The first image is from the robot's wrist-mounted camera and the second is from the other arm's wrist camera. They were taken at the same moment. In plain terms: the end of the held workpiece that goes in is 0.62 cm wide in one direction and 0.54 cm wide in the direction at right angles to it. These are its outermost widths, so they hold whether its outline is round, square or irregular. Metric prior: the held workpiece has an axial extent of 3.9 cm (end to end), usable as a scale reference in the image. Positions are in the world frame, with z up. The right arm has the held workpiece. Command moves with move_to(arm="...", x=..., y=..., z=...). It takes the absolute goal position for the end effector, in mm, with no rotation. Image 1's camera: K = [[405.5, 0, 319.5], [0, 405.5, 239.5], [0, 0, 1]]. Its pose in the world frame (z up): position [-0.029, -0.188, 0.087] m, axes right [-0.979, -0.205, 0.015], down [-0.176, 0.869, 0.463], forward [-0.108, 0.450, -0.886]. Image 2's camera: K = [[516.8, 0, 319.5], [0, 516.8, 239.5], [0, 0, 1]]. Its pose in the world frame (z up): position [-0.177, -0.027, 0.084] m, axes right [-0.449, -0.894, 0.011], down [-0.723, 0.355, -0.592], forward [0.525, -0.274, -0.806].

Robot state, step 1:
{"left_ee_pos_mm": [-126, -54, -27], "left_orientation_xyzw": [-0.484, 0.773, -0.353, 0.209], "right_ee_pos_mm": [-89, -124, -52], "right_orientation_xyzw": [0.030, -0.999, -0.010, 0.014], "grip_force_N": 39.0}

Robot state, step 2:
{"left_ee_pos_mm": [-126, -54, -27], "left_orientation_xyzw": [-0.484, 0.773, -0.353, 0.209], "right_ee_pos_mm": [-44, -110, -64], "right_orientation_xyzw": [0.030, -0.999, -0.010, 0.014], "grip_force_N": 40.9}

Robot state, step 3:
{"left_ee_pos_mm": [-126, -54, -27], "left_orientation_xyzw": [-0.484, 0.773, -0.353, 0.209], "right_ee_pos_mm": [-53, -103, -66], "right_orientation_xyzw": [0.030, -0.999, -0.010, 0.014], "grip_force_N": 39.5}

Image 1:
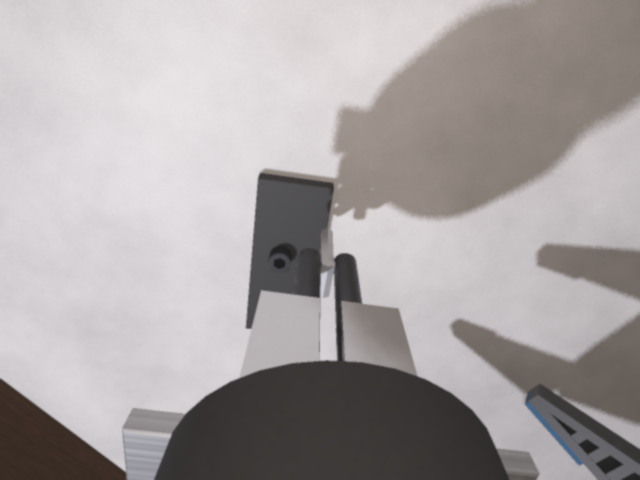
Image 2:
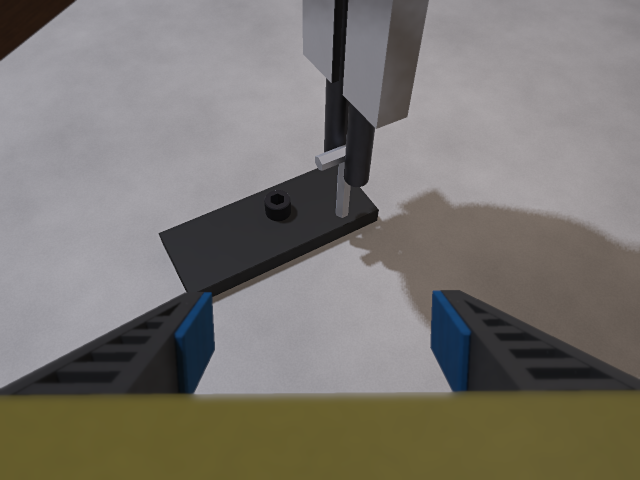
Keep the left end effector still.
move_to(arm="left", x=-126, y=-54, z=-27)

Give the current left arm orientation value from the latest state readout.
[-0.484, 0.773, -0.353, 0.209]
